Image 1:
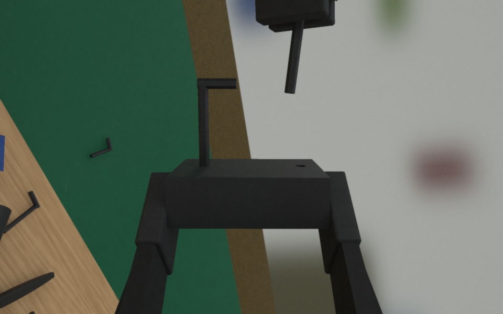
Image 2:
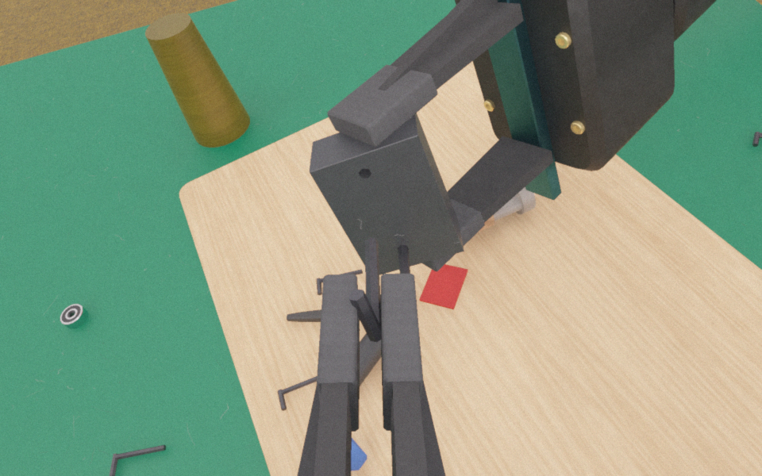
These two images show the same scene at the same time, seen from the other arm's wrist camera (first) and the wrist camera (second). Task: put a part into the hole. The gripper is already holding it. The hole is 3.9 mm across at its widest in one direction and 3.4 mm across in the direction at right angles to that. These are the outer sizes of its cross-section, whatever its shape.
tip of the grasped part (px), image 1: x=289, y=93
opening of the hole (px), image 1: x=300, y=165
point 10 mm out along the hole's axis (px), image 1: x=301, y=137
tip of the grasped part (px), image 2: x=371, y=241
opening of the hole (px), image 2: x=365, y=173
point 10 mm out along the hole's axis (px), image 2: x=365, y=195
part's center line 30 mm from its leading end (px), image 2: x=373, y=324
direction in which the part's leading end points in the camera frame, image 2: [-0.03, -0.59, 0.80]
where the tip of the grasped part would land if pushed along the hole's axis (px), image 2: x=370, y=184
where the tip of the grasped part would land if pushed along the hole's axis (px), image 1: x=288, y=165
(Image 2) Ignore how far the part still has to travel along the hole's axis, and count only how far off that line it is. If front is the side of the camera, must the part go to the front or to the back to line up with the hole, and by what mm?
To the front, 4.0 mm.
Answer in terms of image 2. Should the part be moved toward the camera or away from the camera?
toward the camera
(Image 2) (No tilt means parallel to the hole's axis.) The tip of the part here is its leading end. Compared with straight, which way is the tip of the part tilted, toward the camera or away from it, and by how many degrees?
Away from the camera, 7°
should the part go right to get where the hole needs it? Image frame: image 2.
no
